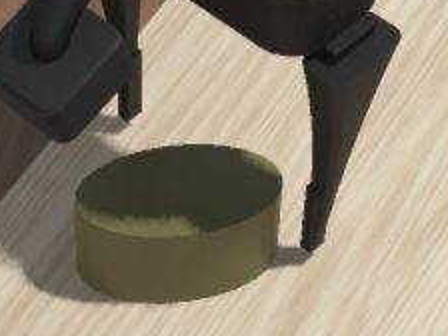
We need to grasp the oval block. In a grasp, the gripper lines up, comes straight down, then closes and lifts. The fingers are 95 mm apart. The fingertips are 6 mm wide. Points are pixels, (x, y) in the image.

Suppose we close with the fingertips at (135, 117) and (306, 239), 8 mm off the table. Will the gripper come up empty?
Yes
